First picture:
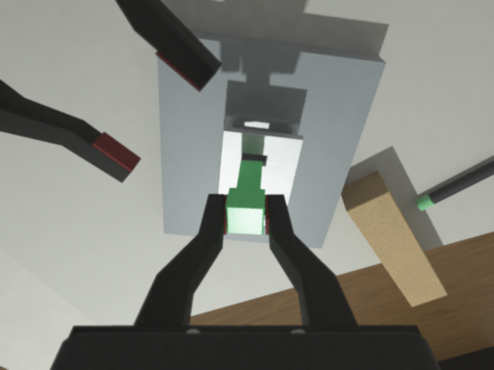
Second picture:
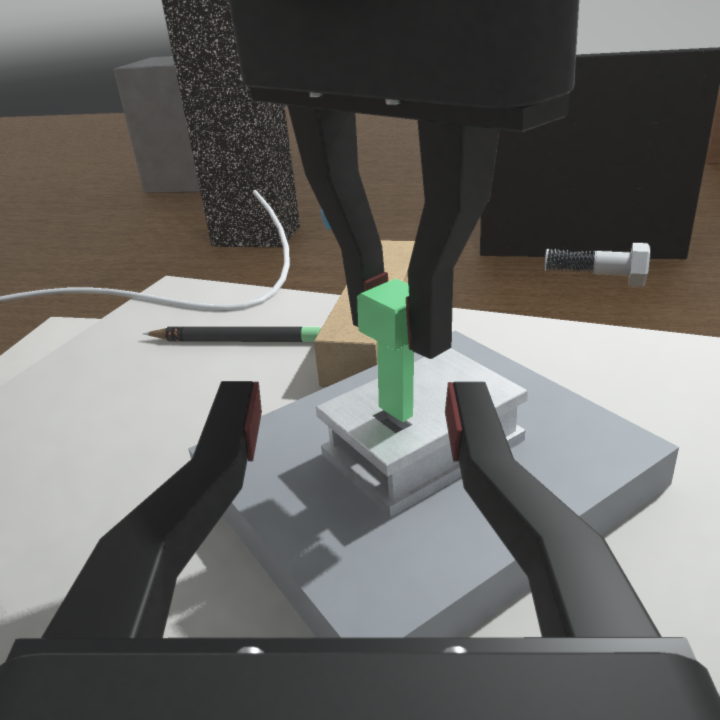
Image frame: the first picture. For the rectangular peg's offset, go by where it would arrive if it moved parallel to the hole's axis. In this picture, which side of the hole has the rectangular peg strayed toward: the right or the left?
It has strayed toward the left.
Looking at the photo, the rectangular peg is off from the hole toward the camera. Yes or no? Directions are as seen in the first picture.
No
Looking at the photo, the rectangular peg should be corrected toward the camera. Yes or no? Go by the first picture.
Yes
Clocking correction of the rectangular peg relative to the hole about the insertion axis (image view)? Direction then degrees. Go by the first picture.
CW 6 deg
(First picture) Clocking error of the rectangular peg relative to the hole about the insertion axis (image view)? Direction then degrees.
CCW 6 deg
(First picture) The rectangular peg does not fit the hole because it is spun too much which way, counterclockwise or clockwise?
counterclockwise
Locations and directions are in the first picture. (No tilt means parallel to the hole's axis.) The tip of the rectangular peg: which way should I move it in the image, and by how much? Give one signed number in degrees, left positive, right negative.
3°
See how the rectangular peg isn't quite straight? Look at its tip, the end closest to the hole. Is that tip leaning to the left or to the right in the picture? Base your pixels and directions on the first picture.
Right
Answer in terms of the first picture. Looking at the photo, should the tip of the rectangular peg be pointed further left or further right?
It should be pointed further left.
